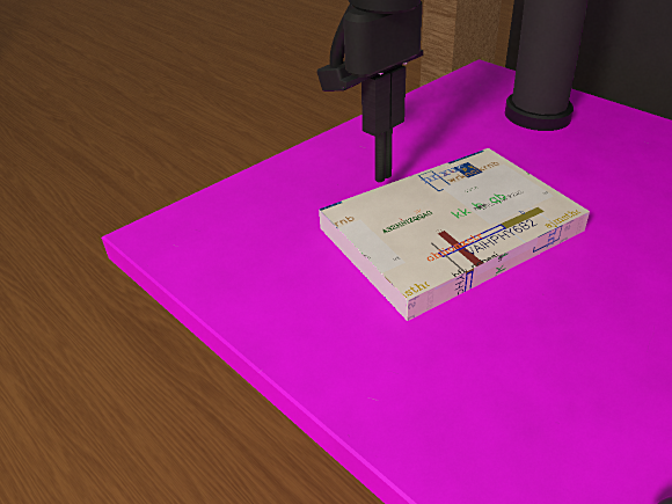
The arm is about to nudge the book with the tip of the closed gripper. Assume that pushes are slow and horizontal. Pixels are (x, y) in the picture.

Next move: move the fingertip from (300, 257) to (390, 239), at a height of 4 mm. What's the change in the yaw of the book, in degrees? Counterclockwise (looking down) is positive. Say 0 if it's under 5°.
0
